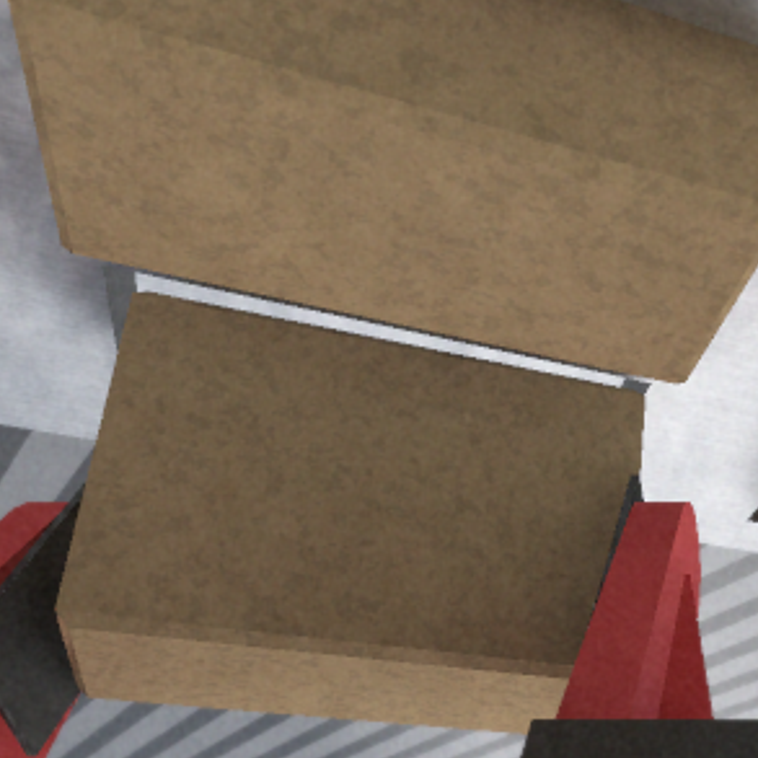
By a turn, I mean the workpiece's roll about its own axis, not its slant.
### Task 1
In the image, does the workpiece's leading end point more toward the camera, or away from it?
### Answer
away
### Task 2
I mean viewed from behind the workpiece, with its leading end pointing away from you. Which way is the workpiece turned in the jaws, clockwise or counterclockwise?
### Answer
clockwise
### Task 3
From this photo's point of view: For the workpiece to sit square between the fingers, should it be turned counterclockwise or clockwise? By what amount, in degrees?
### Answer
counterclockwise, 27 degrees
